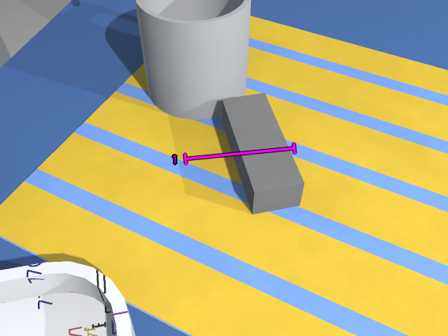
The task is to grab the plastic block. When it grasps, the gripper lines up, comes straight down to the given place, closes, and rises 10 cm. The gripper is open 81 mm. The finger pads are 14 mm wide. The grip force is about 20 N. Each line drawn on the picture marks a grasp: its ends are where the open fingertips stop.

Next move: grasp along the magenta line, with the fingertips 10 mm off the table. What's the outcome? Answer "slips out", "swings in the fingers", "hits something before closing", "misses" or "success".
success
